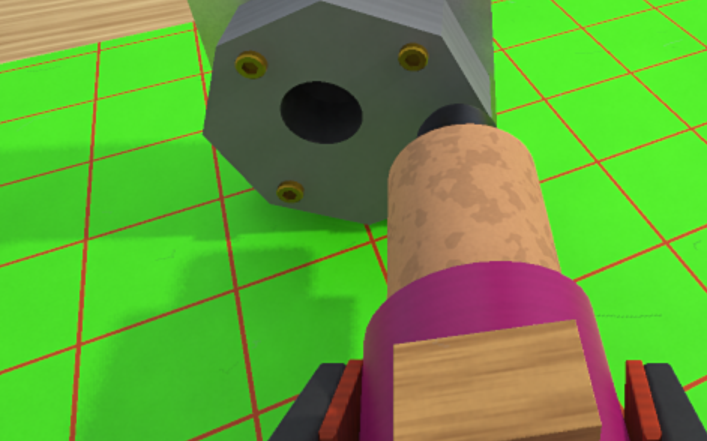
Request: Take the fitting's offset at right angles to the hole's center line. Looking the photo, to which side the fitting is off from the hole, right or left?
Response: Right
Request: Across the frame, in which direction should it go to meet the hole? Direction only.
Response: left
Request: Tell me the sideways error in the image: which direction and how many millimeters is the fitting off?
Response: Right, 30 mm
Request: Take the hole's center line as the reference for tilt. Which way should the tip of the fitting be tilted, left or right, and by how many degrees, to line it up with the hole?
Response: Right, 5 degrees
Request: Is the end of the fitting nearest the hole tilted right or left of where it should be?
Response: left
